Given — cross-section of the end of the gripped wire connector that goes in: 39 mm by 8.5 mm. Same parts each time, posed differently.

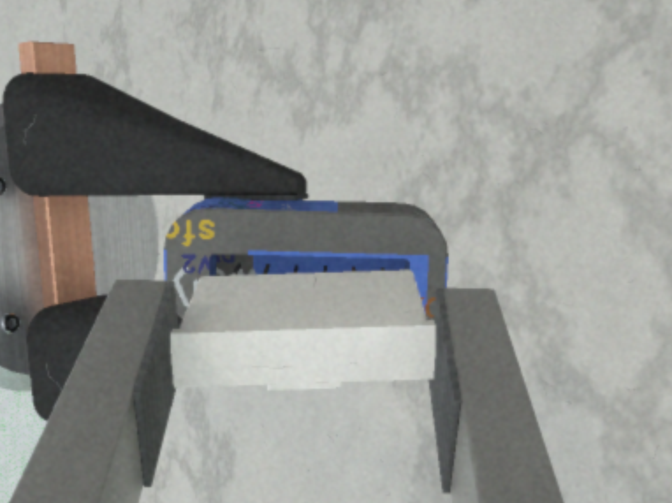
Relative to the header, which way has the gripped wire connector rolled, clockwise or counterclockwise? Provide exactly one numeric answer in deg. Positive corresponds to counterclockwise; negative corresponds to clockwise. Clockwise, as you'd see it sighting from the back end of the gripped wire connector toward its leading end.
3.2
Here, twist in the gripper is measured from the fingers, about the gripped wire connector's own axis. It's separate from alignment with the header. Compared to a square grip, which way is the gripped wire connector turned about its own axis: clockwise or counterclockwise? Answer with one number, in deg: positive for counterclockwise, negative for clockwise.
3.2
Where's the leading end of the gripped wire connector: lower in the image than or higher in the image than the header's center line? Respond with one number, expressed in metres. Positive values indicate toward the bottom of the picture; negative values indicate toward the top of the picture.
0.0002
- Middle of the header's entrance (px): (309, 278)
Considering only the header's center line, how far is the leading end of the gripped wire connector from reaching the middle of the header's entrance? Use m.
Hard to tell from nearly end-on: about 0.0020 to 0.0210 m. A side view would settle it.

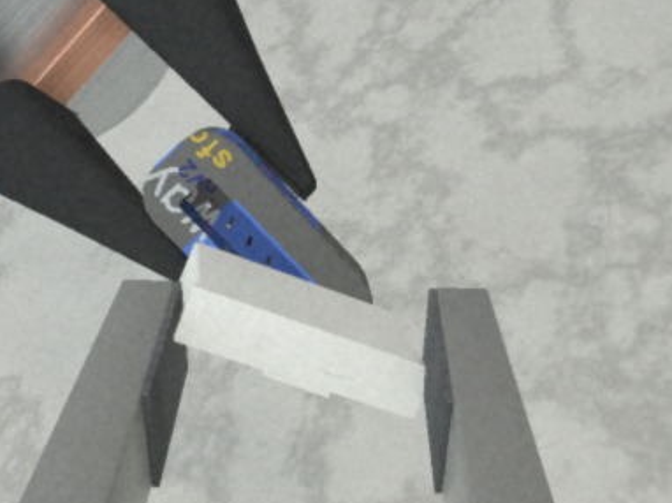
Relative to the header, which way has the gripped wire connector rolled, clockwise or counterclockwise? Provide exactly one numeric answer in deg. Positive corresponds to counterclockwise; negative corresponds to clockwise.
24.6
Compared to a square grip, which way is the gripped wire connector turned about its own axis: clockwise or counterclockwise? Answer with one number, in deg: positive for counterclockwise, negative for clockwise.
-21.7
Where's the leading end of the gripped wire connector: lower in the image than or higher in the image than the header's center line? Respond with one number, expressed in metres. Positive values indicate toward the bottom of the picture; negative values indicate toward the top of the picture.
0.0015
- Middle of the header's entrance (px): (257, 257)
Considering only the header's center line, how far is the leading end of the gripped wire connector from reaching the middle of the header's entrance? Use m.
Hard to tell from nearly end-on: about 0.0170 to 0.0370 m. A side view would settle it.

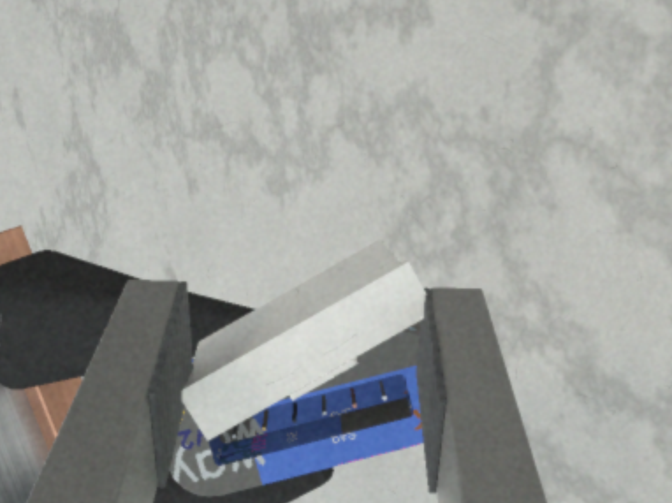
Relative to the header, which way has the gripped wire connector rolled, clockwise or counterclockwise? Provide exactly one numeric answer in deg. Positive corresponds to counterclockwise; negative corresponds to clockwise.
14.9
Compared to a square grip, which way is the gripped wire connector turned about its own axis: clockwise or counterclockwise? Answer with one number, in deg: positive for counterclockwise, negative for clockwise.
30.9
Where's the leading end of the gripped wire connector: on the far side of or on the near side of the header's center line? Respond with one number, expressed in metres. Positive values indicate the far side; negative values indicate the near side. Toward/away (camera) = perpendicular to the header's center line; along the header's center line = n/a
-0.0223
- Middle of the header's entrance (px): (309, 420)
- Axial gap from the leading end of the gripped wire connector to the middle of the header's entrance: 0.0024 m
